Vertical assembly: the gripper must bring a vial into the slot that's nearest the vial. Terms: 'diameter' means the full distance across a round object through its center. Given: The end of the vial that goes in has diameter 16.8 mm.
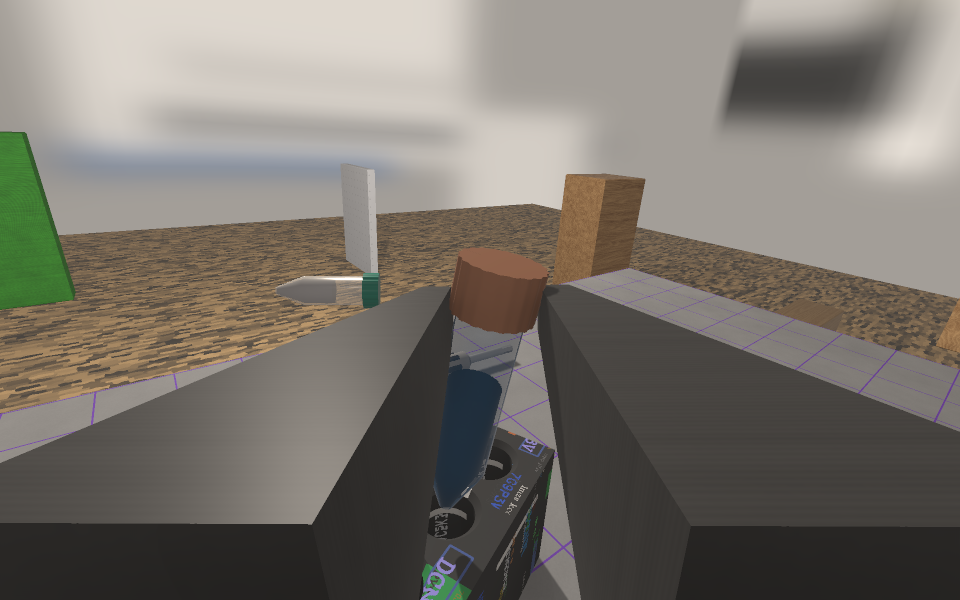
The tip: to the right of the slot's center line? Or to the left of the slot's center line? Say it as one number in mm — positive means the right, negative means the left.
0
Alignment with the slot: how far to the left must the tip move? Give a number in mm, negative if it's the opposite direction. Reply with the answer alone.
0
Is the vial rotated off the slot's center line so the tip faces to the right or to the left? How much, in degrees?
8.7 deg left
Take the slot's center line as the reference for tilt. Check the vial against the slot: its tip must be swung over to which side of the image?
Right
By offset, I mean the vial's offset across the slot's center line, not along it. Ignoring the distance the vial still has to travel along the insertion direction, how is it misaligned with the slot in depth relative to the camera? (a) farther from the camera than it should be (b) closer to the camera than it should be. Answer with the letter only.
b
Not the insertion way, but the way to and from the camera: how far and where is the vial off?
5 mm too close to the camera
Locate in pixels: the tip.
(446, 503)
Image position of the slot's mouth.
(447, 509)
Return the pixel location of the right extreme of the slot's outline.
(475, 509)
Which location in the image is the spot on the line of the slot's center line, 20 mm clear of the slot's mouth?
(449, 457)
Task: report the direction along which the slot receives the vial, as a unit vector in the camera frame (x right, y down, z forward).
[-0.06, 0.93, 0.36]
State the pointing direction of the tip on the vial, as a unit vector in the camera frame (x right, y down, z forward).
[-0.21, 0.91, 0.36]
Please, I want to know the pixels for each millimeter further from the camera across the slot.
2.7
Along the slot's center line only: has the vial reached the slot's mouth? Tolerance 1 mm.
no
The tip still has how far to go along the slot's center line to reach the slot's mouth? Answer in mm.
8 mm
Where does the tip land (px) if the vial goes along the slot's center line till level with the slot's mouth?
(445, 524)
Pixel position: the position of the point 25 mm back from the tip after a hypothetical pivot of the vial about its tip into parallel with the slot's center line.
(448, 432)
